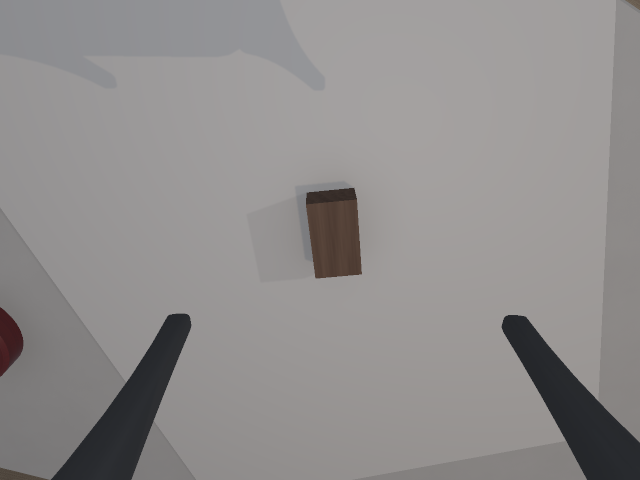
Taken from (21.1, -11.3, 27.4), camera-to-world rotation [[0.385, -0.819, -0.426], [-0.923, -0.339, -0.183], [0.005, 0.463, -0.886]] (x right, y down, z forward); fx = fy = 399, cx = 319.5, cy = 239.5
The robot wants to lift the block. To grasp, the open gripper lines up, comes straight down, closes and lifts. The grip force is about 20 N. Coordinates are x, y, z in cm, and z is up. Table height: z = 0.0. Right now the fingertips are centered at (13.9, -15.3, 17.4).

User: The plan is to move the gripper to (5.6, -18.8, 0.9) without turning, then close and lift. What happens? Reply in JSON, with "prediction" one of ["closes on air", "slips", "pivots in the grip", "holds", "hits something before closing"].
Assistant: {"prediction": "closes on air"}

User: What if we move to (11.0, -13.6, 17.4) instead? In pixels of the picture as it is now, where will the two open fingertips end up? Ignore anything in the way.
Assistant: (118, 368) and (410, 368)

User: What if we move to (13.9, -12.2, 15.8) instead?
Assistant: (114, 262) and (406, 264)

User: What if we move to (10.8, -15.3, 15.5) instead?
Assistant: (184, 348) and (437, 349)

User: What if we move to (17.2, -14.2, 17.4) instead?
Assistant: (180, 221) and (537, 223)

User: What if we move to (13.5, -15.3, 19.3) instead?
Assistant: (168, 373) and (523, 374)

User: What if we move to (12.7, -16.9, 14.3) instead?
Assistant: (242, 304) and (486, 306)
